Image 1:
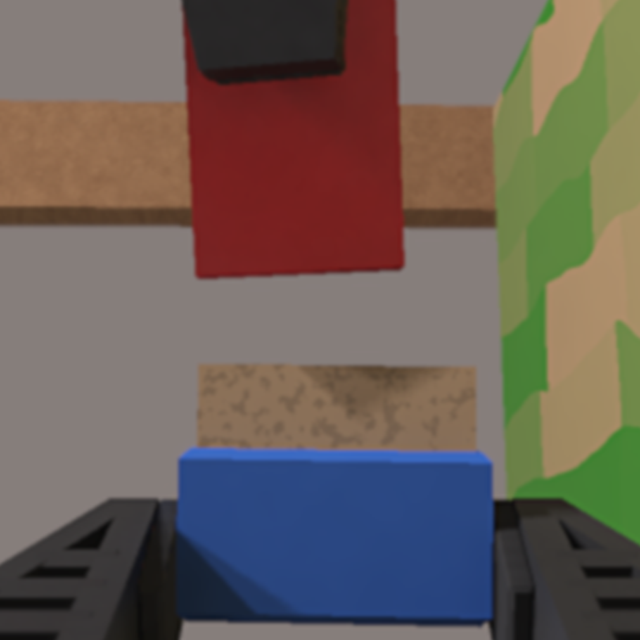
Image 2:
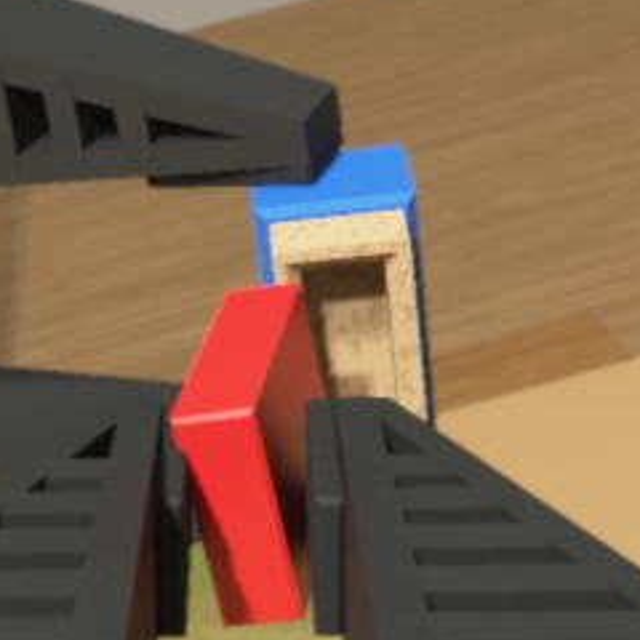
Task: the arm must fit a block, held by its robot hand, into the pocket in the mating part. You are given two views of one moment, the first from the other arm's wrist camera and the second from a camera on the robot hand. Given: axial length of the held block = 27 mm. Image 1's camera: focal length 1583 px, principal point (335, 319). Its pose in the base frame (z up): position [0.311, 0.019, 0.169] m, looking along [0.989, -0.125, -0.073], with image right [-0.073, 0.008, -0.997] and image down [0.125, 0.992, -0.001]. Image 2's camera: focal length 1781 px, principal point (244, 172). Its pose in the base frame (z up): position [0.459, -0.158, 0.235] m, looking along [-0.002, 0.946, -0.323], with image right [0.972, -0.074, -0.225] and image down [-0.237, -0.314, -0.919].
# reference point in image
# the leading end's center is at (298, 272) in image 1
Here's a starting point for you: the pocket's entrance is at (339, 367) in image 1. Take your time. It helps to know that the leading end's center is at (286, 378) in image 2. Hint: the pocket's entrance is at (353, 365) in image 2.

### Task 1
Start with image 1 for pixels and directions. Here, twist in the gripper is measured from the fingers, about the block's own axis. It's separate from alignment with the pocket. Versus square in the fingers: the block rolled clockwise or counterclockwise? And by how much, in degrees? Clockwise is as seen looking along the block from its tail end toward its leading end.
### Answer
Counterclockwise, 12°
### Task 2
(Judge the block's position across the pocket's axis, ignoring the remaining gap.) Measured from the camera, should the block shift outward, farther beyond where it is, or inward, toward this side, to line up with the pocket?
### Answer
Outward
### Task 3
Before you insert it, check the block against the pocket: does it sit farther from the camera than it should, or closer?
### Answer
Closer
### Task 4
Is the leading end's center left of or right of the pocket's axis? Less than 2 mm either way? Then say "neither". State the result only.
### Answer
Left
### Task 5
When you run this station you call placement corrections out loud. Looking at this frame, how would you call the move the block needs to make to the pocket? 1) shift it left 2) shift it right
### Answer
2
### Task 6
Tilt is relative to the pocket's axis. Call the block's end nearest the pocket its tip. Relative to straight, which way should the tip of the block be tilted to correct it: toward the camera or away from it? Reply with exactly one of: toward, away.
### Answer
toward
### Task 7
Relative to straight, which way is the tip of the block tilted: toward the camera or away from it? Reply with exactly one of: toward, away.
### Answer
away
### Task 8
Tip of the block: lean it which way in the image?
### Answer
Left
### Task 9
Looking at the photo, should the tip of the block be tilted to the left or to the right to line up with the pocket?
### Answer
To the left.
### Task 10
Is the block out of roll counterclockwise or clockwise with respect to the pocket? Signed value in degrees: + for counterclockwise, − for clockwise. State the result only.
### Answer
6
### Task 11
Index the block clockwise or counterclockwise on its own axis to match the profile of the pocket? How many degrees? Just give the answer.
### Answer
Clockwise, 6°
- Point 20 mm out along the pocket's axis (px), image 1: (342, 164)
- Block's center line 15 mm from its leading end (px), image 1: (292, 112)
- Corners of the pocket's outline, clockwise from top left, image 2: (300, 275), (386, 265), (404, 452), (322, 461)
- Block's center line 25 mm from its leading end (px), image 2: (242, 508)
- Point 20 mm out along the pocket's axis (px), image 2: (368, 465)
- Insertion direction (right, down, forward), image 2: [-0.01, -0.35, 0.94]
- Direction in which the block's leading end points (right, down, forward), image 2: [0.17, -0.32, 0.93]
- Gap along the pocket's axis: 9 mm
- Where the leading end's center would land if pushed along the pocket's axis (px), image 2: (283, 339)
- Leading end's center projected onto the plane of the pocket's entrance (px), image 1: (297, 364)
